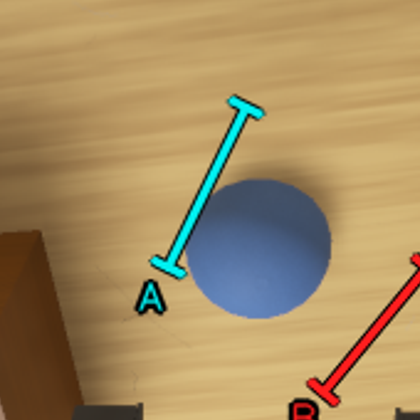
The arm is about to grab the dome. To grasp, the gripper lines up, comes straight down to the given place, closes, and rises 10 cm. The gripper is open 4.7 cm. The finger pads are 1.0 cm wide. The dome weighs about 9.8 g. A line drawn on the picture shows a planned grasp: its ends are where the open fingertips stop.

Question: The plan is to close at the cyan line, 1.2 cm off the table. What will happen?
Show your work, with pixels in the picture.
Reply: Open fingertips: (168, 267) and (246, 107)
Way in: clear.
Between the pads: nothing. They close 0.1 cm to the side of it.
Answer: The fingers miss it, and close on air.
